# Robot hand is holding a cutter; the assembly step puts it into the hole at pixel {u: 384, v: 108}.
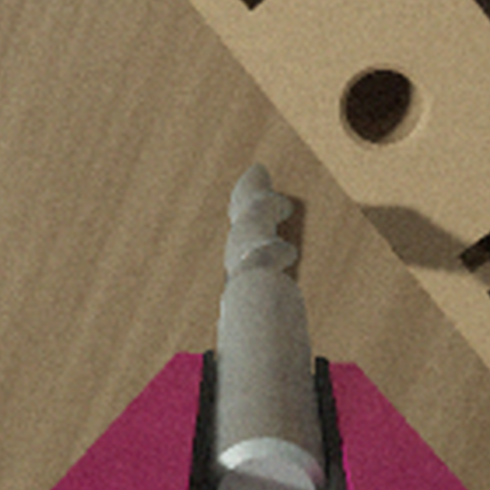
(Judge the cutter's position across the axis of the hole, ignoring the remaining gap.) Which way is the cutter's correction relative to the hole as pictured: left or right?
Right

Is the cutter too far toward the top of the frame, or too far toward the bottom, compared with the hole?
Too far toward the bottom

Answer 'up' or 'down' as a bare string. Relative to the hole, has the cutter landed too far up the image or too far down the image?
down

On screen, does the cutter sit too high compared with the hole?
No
